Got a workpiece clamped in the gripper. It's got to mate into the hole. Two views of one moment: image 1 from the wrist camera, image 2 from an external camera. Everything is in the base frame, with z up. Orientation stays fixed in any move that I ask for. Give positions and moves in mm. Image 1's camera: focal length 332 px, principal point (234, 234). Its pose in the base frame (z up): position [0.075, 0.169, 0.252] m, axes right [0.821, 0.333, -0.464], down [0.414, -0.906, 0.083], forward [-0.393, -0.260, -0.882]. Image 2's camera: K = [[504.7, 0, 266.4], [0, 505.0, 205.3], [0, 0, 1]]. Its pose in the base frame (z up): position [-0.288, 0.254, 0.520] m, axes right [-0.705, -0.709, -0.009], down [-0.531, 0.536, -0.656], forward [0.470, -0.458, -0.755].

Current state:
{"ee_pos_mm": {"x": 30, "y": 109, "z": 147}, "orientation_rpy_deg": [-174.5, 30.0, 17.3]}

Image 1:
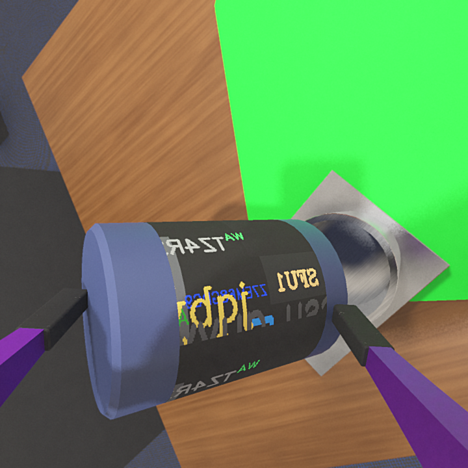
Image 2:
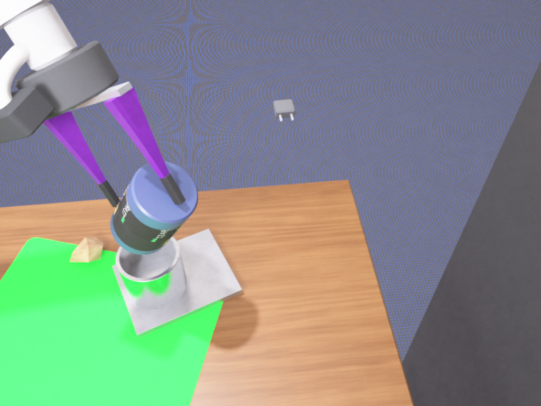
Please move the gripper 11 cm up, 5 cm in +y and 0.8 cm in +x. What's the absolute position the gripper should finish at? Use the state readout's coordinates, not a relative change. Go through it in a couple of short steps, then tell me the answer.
Now at {"x": 30, "y": 109, "z": 147}
Move by {"x": 8, "y": 50, "z": 110}
x: 30 + 8 = 38
y: 109 + 50 = 159
z: 147 + 110 = 257
=> {"x": 38, "y": 159, "z": 257}

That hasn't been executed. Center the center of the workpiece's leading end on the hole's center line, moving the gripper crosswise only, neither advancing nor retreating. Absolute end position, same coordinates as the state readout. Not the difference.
{"x": 37, "y": 108, "z": 147}
